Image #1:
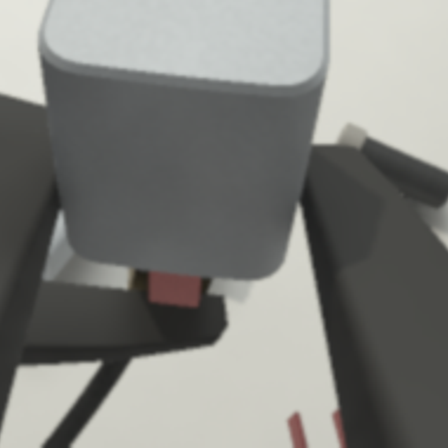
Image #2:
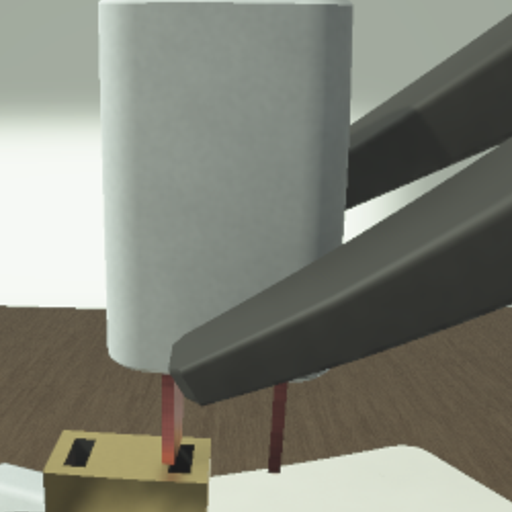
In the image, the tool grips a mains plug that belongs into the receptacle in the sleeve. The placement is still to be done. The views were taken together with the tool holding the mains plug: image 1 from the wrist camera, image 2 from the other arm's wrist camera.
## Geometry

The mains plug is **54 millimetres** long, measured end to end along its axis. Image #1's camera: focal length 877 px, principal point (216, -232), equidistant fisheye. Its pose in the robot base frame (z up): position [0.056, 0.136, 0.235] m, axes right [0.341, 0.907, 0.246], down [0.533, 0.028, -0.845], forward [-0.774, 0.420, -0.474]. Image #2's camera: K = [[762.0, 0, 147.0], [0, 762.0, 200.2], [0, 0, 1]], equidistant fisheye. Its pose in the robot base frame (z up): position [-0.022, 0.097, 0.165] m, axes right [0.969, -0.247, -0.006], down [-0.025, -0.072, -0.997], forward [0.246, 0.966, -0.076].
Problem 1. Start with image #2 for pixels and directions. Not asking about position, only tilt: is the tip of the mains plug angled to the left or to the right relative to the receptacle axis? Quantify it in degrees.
right, 1 deg

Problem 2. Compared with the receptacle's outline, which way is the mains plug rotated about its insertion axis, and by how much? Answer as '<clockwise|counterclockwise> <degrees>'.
clockwise 5

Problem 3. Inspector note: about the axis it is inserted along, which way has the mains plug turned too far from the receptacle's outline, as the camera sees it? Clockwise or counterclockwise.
clockwise

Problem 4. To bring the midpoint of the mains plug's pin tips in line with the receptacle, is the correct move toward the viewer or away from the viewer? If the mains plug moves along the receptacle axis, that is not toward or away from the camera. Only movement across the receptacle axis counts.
away

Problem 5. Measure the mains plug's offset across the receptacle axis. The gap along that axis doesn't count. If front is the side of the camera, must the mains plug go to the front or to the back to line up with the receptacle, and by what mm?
To the back, 0.8 mm.

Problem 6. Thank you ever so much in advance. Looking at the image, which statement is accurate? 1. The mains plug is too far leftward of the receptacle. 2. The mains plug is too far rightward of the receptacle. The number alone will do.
2

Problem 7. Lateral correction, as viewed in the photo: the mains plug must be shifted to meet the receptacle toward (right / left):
Left

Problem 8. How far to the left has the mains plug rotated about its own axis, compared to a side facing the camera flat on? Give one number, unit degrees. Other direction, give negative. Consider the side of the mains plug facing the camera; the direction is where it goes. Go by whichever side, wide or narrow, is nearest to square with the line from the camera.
+5

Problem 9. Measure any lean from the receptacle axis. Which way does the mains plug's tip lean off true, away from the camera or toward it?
Away

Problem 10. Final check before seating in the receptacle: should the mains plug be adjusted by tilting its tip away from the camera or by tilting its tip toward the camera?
It should be adjusted by tilting its tip 6° toward the camera.

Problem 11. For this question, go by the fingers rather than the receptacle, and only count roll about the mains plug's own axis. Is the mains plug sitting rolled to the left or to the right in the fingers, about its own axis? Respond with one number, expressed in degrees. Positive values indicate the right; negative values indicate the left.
-5
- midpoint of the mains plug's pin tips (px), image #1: (180, 260)
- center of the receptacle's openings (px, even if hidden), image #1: (183, 194)
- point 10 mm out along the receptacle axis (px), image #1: (192, 157)
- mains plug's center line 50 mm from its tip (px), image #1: (190, 17)
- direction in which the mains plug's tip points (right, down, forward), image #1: [-0.05, 0.86, 0.50]
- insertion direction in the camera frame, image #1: [-0.16, 0.85, 0.50]
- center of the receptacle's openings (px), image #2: (130, 455)
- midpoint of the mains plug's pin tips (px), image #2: (223, 456)
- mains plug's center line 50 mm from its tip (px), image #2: (232, 35)
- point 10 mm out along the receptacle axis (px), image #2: (130, 382)
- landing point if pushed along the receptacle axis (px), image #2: (223, 460)
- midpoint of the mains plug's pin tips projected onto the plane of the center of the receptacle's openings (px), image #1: (180, 262)
